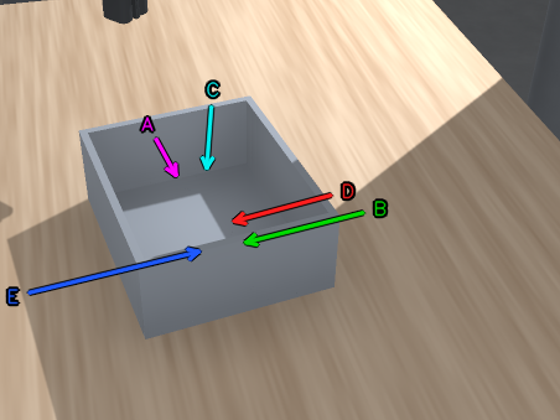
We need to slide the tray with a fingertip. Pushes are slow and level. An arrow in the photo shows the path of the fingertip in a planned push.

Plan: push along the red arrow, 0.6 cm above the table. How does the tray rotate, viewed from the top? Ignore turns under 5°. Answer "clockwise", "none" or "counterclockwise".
none
